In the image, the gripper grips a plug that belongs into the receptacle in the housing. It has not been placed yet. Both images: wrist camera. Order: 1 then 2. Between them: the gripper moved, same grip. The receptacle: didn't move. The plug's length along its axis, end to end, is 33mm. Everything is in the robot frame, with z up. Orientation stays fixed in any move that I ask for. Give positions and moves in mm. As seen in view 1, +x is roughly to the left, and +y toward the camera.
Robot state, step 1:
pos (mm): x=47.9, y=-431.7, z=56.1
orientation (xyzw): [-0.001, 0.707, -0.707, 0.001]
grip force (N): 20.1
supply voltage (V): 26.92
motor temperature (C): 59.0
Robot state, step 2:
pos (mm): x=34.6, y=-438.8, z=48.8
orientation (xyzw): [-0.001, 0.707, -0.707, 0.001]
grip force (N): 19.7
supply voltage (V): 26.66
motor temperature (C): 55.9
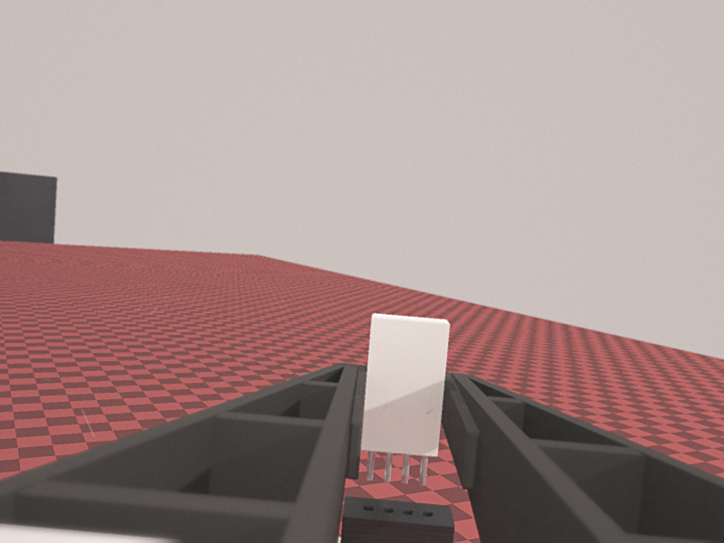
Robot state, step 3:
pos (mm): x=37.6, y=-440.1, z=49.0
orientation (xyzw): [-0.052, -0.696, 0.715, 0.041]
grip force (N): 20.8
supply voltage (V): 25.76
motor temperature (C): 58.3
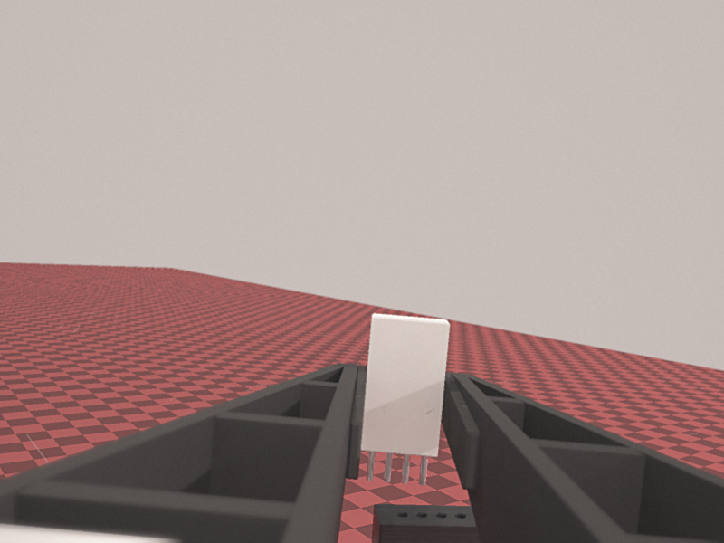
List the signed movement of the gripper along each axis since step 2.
x=3.0, y=-1.3, z=0.2
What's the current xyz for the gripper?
x=37.6, y=-440.1, z=49.0
